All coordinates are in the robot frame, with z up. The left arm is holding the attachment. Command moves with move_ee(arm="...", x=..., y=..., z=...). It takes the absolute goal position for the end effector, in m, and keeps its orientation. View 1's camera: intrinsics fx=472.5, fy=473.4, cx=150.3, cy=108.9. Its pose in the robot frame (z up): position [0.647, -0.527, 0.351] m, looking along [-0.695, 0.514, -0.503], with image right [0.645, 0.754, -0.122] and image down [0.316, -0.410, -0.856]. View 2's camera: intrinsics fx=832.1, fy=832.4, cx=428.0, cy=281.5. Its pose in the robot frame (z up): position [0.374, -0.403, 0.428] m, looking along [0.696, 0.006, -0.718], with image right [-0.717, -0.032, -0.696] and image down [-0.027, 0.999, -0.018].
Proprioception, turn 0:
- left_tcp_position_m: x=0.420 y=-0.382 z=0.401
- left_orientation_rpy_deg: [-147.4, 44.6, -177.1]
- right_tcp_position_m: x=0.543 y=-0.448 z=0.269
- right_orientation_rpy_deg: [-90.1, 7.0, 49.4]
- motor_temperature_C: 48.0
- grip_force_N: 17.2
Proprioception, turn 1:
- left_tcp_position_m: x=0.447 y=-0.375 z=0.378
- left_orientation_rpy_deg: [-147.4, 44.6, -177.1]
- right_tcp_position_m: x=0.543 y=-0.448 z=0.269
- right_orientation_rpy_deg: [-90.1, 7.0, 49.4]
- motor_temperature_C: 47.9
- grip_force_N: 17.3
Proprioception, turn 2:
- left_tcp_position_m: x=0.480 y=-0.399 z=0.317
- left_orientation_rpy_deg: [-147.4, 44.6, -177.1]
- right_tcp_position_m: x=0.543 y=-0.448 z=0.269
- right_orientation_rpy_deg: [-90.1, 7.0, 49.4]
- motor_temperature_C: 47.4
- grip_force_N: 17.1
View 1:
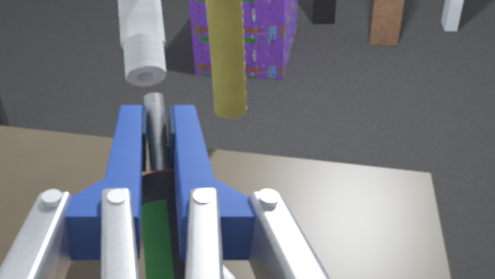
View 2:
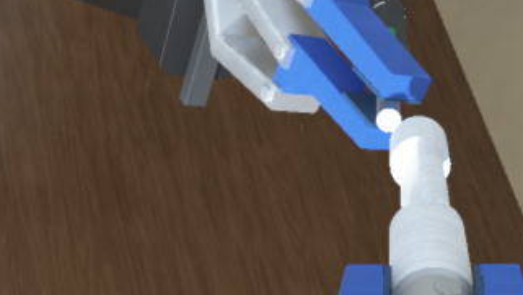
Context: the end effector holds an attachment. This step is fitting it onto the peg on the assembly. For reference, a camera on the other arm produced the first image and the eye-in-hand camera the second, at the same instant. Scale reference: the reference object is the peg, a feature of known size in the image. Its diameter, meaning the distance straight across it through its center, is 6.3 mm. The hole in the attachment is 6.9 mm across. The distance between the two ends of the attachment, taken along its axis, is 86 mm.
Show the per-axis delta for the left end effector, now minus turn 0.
x=0.060 y=-0.017 z=-0.084
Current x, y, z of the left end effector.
x=0.480 y=-0.399 z=0.317
